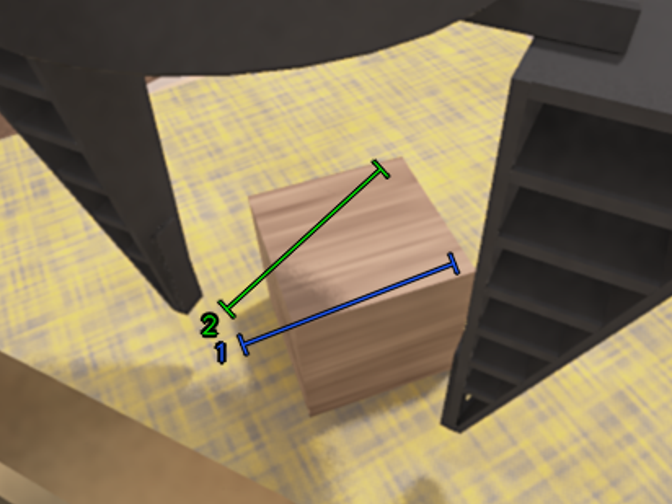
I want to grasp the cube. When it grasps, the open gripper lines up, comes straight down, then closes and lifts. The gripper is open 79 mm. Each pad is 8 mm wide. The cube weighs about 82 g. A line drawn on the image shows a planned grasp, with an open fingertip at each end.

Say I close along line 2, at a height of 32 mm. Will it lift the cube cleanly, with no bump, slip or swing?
No.
